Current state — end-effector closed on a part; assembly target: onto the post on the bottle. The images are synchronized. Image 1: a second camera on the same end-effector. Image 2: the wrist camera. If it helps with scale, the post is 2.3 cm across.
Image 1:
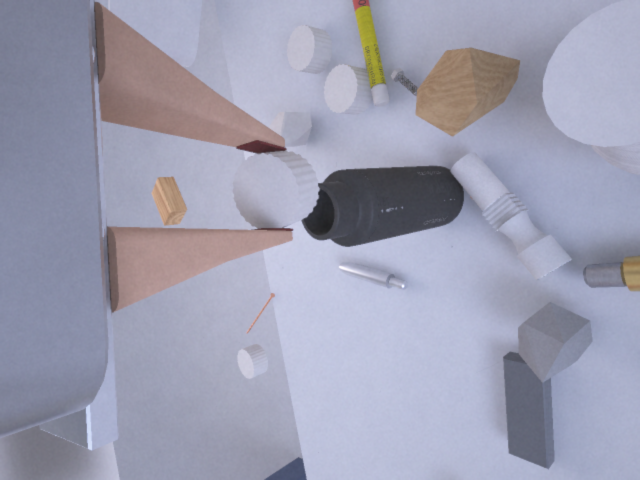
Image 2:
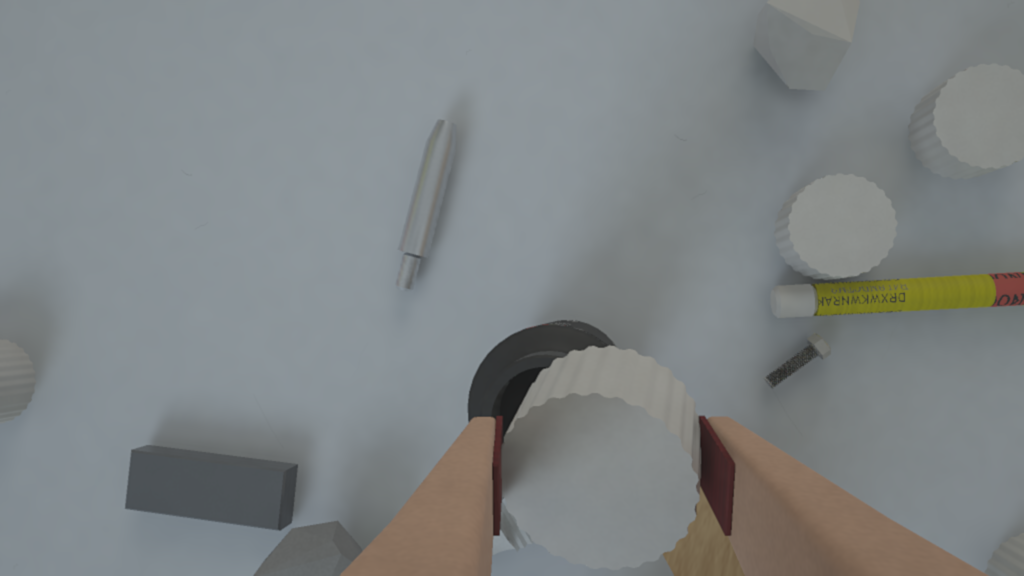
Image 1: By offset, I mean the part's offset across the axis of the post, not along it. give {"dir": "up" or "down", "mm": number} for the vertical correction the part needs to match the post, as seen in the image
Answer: {"dir": "down", "mm": 10.8}

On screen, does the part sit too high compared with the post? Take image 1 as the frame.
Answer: Yes

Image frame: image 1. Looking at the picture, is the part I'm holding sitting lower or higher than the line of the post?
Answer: higher

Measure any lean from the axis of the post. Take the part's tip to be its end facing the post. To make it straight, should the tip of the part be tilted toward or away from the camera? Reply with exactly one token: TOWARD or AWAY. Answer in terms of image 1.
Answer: TOWARD

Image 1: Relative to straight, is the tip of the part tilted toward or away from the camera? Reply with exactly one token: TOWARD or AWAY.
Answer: AWAY

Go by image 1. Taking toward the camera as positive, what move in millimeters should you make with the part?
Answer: 2.2 mm

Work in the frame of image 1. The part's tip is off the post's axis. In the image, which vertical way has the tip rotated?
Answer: Up
